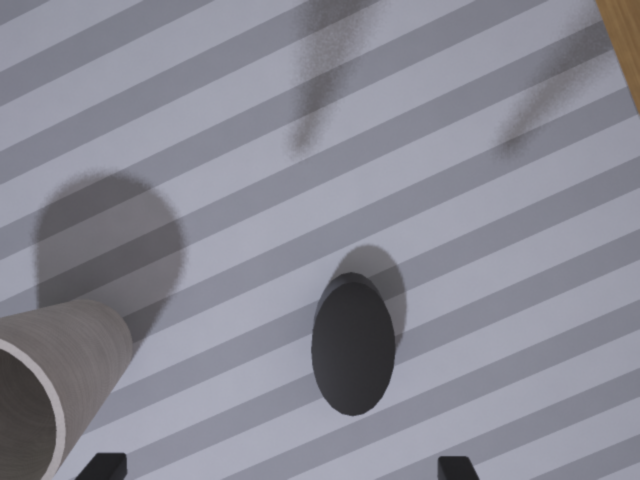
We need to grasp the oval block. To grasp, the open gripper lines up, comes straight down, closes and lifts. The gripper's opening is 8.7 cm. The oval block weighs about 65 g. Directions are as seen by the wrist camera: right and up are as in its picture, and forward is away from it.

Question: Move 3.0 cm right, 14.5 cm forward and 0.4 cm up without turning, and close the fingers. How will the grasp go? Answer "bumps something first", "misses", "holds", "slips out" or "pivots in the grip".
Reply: holds

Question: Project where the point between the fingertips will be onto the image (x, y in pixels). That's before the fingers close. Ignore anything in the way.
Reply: [354, 344]
